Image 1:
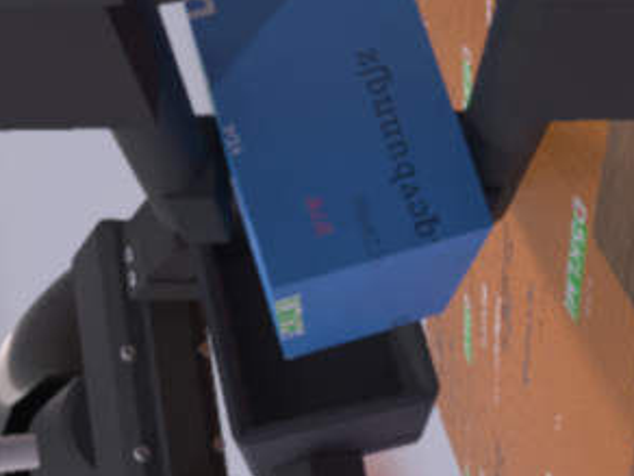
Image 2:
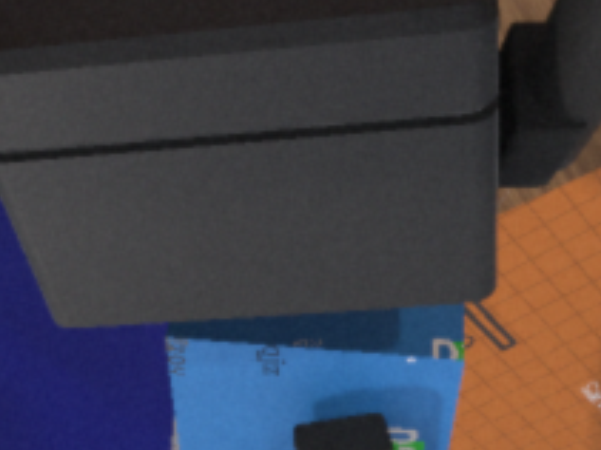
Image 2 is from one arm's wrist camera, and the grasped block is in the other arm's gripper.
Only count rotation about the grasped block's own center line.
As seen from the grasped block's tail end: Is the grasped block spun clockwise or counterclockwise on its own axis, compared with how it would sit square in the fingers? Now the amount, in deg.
16° counterclockwise
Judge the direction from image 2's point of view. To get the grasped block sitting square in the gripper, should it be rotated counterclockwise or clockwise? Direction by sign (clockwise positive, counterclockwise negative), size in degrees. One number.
-16
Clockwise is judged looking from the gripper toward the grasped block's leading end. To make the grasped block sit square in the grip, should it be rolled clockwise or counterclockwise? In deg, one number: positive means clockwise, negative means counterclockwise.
16
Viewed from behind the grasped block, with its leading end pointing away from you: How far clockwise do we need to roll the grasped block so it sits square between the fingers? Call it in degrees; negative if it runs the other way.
16
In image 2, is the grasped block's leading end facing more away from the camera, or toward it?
Toward
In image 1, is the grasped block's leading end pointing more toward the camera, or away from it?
Away
